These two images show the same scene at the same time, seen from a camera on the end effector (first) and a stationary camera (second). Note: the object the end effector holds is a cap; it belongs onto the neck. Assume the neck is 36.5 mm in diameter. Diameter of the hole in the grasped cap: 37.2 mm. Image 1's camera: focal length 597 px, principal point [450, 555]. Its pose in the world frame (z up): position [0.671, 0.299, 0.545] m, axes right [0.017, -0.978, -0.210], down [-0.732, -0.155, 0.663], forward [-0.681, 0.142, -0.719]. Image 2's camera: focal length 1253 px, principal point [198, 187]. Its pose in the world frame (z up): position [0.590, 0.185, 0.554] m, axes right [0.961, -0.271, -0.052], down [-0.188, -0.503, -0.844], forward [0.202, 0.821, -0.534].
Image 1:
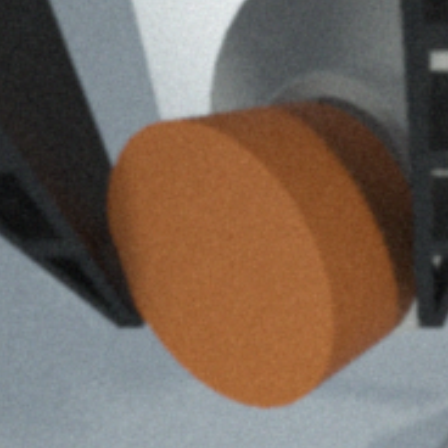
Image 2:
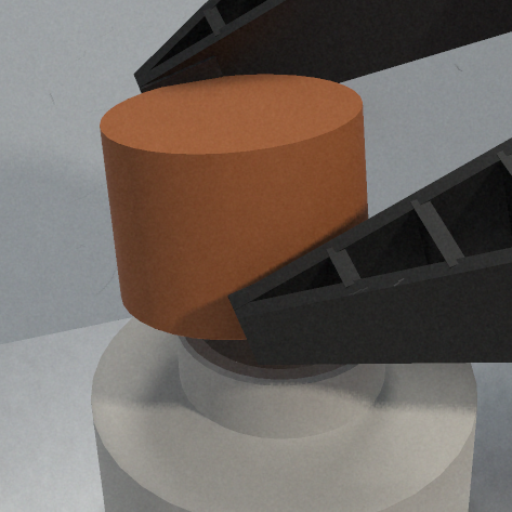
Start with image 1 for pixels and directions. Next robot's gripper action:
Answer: Tilt the cap's tail end 12° to the right, pivoting on its leading end. Shift the cap 6.1 mm toward the top of the picture. Then push it straight on.
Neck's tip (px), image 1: [336, 192]
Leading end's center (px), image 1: [325, 237]
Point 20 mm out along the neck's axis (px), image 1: [295, 219]
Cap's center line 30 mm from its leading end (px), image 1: [220, 283]
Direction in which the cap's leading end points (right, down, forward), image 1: [0.41, -0.60, 0.68]
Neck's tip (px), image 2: [280, 312]
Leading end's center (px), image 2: [245, 282]
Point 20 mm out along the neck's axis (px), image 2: [278, 215]
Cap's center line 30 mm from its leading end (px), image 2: [230, 112]
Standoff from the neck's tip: 7.8 mm
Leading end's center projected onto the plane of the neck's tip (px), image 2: [246, 319]
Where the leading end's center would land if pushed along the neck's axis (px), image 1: [339, 227]
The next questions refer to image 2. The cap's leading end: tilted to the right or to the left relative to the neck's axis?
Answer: Right
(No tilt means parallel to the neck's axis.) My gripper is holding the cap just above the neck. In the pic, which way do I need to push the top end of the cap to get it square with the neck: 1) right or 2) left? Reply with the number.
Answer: 1
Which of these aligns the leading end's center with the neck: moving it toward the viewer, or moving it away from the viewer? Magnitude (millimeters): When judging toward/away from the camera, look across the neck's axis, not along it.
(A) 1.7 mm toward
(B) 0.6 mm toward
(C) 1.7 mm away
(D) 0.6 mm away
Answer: C
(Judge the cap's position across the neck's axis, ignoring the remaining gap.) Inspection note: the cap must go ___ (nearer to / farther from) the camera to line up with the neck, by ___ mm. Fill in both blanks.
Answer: Farther from, 1.7 mm
